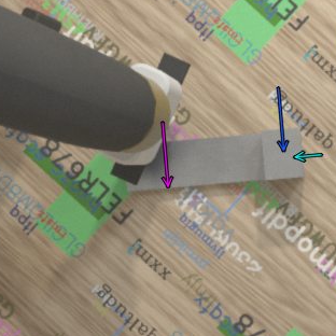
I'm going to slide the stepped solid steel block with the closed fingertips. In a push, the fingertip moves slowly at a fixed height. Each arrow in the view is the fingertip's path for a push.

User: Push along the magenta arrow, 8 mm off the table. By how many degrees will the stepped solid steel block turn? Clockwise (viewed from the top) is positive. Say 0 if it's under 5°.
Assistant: -26
